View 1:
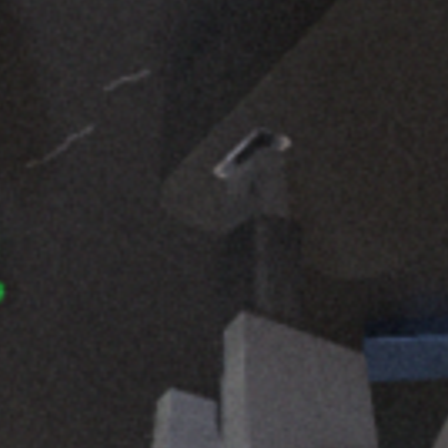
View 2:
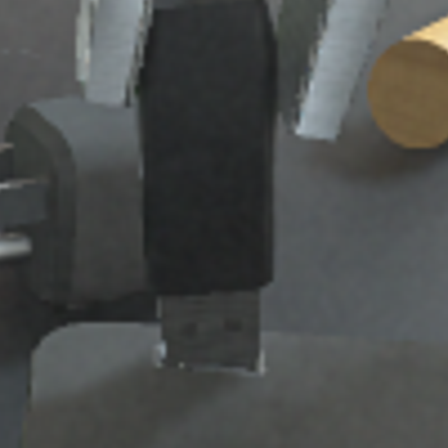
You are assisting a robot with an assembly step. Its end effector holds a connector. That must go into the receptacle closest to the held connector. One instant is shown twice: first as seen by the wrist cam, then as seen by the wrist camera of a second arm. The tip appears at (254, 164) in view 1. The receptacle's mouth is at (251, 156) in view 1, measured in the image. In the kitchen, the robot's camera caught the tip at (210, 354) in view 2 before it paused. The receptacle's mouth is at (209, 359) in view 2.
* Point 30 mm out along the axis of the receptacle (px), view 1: (252, 321)
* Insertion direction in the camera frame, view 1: [-0.01, -0.89, 0.45]
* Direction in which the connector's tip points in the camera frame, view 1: [-0.02, -0.96, 0.29]
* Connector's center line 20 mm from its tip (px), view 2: (207, 216)
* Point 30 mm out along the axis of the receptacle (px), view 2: (241, 132)
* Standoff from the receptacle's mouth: 1 mm
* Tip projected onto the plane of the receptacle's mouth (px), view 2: (209, 362)
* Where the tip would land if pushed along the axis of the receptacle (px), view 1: (254, 158)
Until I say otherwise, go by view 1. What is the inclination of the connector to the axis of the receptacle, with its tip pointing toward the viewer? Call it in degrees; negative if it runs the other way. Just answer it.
+10
